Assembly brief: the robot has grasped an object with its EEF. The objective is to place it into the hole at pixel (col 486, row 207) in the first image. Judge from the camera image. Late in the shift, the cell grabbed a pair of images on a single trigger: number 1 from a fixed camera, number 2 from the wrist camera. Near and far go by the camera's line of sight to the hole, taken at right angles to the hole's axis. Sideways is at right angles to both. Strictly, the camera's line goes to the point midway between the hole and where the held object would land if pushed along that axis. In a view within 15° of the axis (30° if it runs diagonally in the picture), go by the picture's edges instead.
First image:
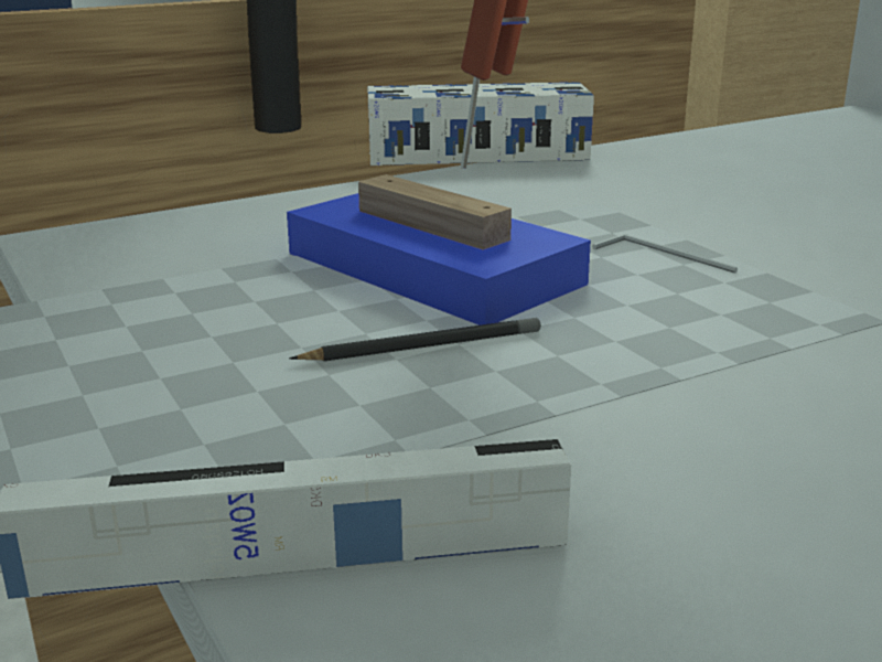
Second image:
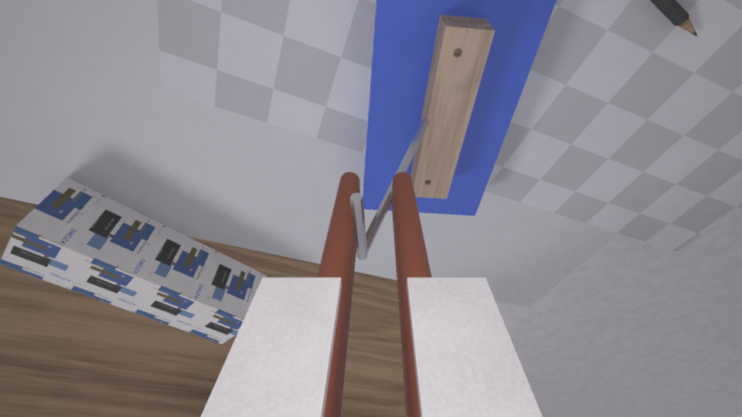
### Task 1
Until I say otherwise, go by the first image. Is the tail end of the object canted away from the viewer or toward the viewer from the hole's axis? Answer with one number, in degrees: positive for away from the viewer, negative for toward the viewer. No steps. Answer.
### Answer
20
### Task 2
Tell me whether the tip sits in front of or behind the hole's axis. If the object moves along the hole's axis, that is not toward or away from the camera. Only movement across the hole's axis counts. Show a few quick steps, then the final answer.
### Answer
The first image: tip at (463, 168), hole at (486, 207)
The second image: tip at (426, 120), hole at (458, 53)
Let g be the gap along the axis, d the offset away from the first image's camera, and s the offset to the right in the first image
s ≈ -13.2 mm
In the first image it looks 22.1 mm out along the axis: 0.96 g + 0.29 d = 22.1
In the second image it looks -26.8 mm across the axis (right is positive): -0.99 d - 0.11 s = -26.8
Solving: g = 14.4 mm, d = 28.5 mm
=> behind
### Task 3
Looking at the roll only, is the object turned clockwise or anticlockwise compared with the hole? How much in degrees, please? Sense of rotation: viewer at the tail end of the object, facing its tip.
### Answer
Can't tell exactly from this view: somewhere between 6° clockwise and 25° anticlockwise. A closer look or another angle would help.
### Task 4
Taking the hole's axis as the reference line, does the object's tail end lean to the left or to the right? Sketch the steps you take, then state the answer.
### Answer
Tip at (463, 168)
50 mm back along its center line: (476, 81)
If it were straight, that would be at (463, 80)
The difference has a component of 12.4 px to the right
At about 1.76 px/mm, that's 12.4 / 1.76 = 7.0 mm
Its tail end leans asin(7.0 / 50) = 8° that way, so its tip points to the left
=> right
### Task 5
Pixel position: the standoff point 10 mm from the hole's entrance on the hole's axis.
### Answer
(486, 189)
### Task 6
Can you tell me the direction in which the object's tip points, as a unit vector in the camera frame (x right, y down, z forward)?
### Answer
[-0.15, 0.99, 0.06]
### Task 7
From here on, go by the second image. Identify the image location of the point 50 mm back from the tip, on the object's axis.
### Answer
(393, 188)
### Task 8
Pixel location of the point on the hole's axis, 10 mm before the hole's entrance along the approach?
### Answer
(461, 61)
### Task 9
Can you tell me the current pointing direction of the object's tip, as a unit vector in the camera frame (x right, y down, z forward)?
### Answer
[0.36, -0.70, 0.61]
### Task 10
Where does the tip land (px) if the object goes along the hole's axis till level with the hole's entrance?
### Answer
(423, 107)
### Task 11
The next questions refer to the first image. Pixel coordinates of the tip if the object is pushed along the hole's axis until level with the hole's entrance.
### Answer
(463, 193)
